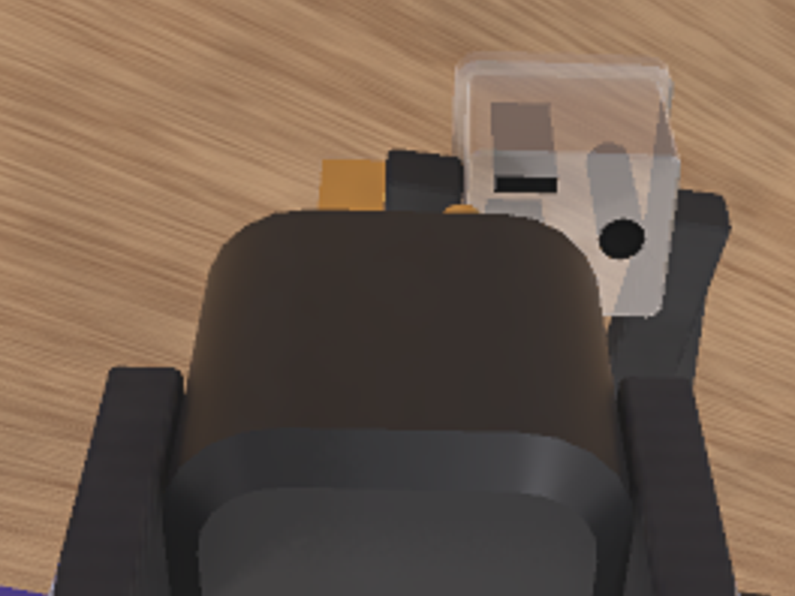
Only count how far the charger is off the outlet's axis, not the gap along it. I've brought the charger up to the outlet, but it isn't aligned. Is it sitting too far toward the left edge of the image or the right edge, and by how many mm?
The left edge, 17 mm
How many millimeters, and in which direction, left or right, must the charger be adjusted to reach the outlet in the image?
17 mm, right
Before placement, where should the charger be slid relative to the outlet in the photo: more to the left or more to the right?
It should be slid more to the right.
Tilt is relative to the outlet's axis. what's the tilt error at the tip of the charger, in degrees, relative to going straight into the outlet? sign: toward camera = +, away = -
+3.0°
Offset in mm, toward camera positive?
8 mm
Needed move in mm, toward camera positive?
-8 mm
